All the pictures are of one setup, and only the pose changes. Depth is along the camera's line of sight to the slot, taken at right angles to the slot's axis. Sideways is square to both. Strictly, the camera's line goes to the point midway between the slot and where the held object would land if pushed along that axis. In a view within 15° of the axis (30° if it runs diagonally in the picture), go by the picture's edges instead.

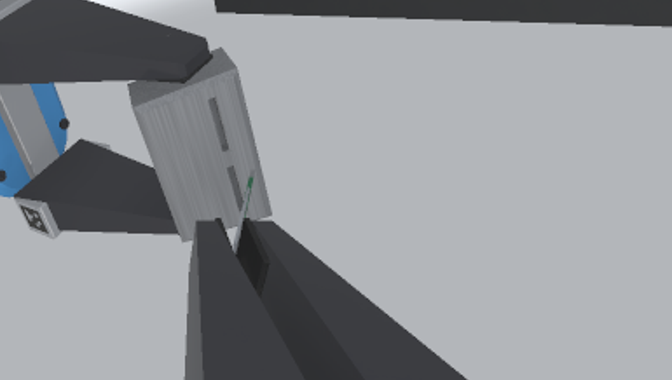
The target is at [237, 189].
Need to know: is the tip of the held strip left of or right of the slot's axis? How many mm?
2 mm right
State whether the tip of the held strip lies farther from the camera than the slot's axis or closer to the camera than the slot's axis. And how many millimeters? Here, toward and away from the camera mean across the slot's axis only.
3 mm closer
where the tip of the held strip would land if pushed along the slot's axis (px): [239, 178]
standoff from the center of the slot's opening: 8 mm

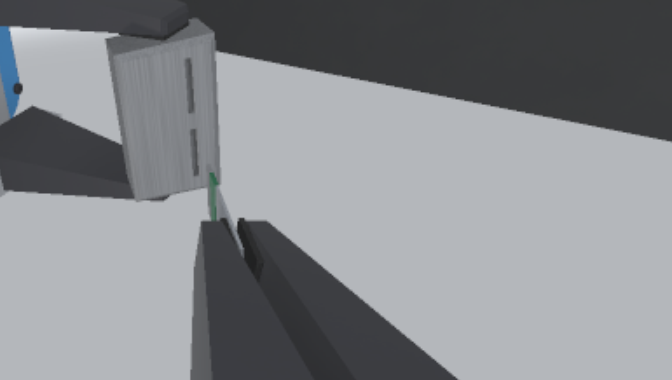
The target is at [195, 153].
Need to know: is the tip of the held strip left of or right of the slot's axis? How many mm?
2 mm left
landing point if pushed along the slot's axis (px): [188, 154]
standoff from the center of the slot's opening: 20 mm

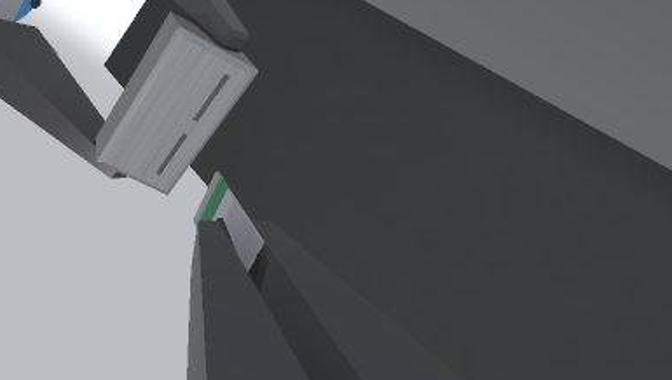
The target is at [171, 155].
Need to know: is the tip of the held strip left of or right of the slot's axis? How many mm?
5 mm right
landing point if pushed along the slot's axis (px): [188, 149]
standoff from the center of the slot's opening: 27 mm

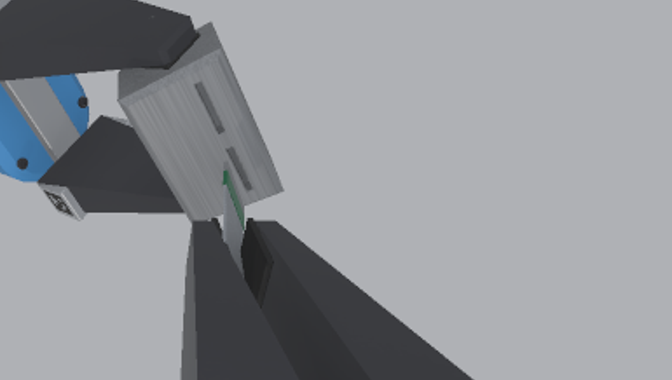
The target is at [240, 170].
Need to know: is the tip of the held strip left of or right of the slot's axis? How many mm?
2 mm left
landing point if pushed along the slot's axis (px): [230, 170]
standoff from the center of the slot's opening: 6 mm

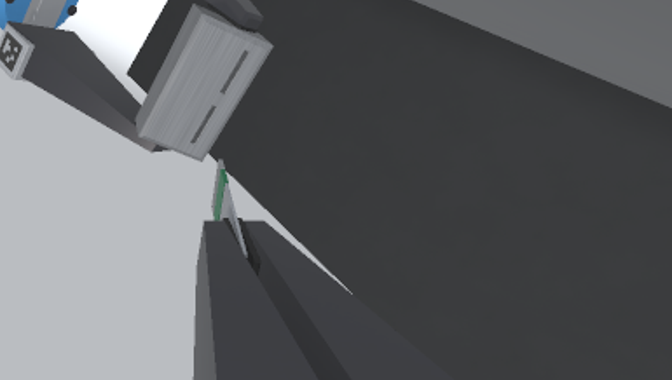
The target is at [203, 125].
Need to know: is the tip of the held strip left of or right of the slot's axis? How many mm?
3 mm left
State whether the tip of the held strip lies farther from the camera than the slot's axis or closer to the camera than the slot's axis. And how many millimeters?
10 mm closer
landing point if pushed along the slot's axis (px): [184, 105]
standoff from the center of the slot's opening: 56 mm

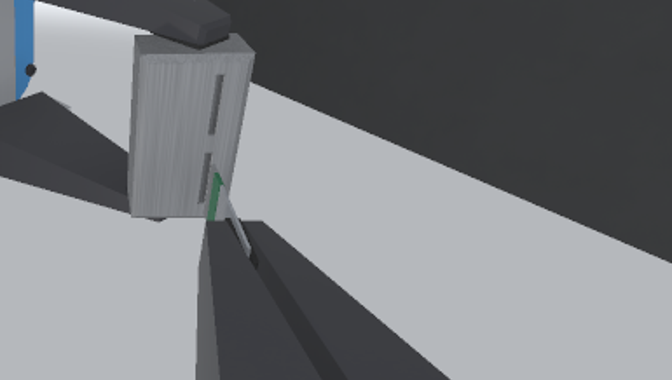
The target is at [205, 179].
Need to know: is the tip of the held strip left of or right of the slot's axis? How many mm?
0 mm
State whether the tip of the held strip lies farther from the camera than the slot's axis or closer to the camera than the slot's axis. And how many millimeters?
0 mm
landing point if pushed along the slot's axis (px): [205, 179]
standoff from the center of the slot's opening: 5 mm
